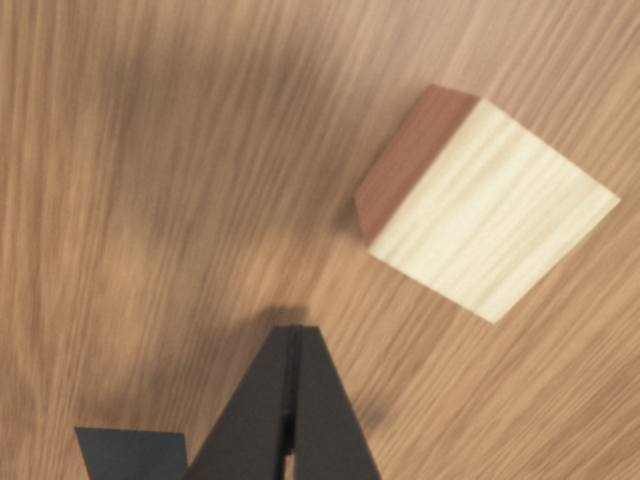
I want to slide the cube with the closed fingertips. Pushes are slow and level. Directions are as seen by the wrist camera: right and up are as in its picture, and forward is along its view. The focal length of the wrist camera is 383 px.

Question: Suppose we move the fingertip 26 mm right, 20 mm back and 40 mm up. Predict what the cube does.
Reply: It slides, and turns clockwise by about 35° (seen from above).
